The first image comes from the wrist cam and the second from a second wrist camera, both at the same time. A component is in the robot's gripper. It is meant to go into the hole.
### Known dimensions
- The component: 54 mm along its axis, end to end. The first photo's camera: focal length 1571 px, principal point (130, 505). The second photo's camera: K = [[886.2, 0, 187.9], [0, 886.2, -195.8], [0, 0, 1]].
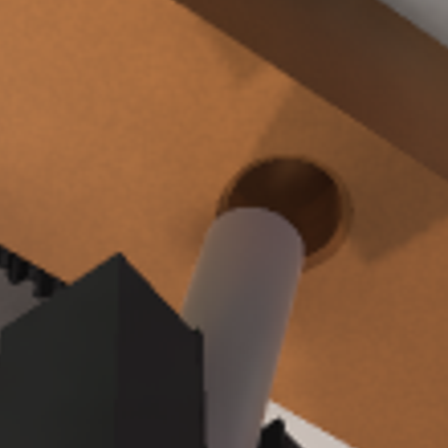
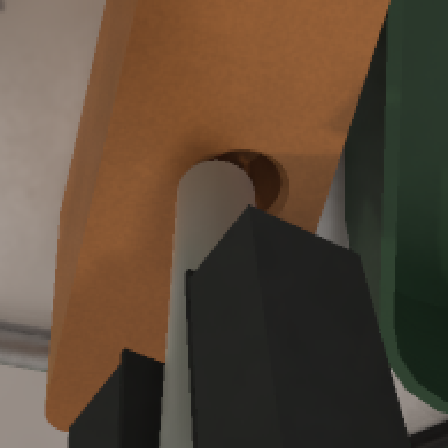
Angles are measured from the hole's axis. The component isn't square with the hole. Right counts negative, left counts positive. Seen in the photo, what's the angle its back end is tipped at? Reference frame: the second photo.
5°

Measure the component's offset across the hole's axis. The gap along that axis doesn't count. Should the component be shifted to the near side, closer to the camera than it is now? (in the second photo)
No

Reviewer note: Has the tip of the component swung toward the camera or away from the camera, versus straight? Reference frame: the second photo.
The tip has swung 9° away from the camera.

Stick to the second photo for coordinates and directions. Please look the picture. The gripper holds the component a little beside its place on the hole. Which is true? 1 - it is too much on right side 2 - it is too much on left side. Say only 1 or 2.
2

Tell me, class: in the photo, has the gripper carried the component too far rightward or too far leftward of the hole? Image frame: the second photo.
It has carried it too far leftward.

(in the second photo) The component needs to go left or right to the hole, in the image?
Right
